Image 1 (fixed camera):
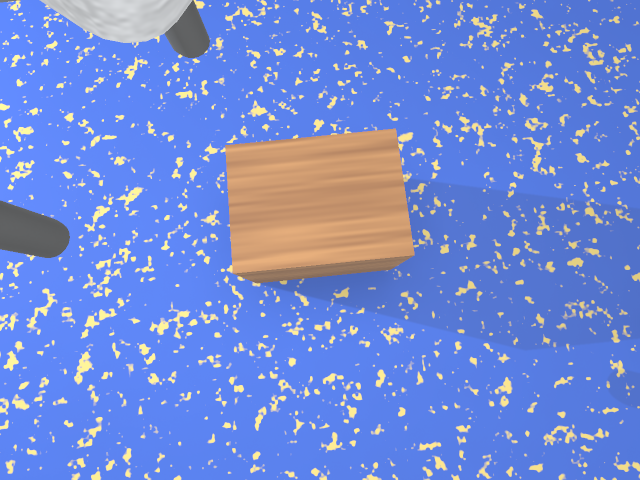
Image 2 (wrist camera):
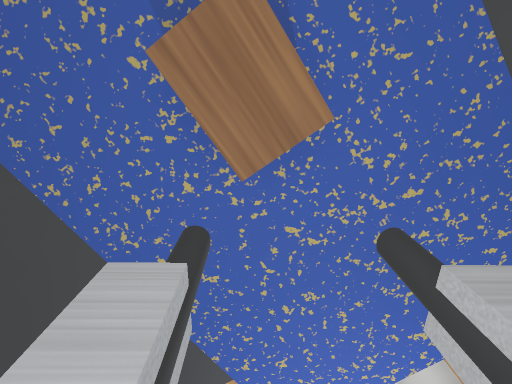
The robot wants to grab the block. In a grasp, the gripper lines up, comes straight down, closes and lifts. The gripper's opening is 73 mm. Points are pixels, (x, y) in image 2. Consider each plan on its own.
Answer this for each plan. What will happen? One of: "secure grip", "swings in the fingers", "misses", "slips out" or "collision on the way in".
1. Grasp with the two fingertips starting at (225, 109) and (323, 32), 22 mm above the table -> collision on the way in
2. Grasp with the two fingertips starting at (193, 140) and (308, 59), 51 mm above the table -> secure grip
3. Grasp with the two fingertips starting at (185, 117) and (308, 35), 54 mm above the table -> secure grip
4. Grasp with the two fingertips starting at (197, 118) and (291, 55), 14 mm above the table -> secure grip
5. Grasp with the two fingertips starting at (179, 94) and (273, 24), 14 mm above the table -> secure grip
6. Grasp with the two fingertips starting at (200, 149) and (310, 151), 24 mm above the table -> slips out
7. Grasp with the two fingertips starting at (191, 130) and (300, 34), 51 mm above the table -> secure grip
